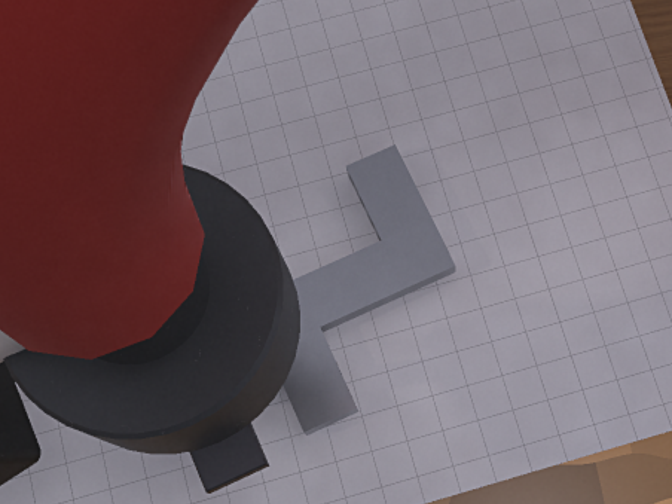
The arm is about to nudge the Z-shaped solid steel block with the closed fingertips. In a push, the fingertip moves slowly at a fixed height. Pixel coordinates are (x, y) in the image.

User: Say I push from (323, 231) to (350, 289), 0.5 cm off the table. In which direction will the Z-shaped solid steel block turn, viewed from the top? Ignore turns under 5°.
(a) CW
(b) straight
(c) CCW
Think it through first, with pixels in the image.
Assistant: In the image, it goes mostly down.
The center of mass is at (352, 286).
The push's line passes through the center of mass.
Pushing down, through the center of mass, slides it with almost no turn.
Answer: b
